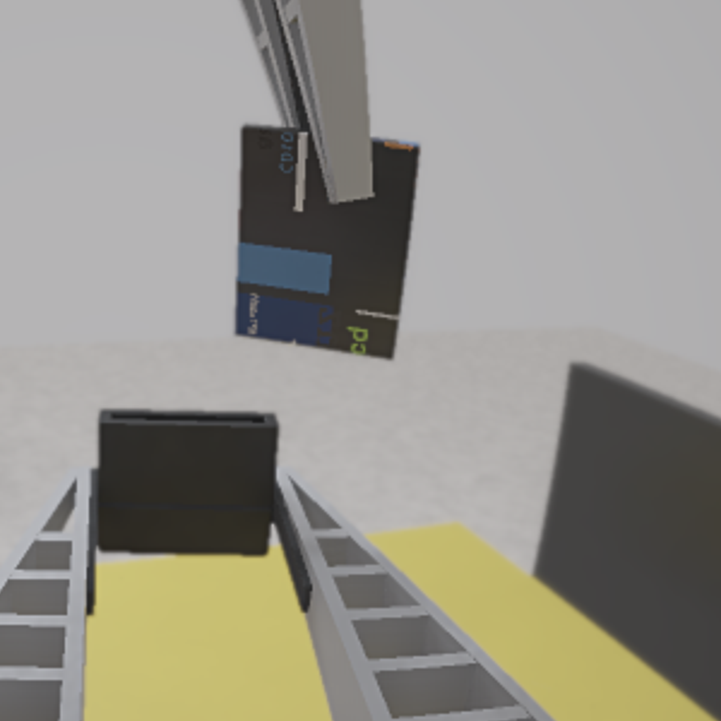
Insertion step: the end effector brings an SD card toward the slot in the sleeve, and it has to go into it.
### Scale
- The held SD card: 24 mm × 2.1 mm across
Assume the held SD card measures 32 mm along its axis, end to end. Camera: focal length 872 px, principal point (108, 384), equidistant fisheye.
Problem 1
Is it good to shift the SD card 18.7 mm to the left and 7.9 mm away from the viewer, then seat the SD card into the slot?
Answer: No. Swing the SD card's back end 14.3 deg away from the viewer, pivoting on its leading end. Roll it 17.6 deg anticlockwise, as seen from its back end. Then make that move, and slide it straight in.
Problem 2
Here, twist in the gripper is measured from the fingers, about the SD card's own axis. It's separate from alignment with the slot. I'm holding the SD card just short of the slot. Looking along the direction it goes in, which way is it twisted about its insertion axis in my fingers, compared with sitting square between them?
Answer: Clockwise
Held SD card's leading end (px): (313, 345)
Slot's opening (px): (188, 417)
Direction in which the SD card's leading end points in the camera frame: [0.03, 0.85, 0.52]
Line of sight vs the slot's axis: 70.4 deg
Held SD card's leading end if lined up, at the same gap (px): (191, 326)
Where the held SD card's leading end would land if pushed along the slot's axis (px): (306, 441)
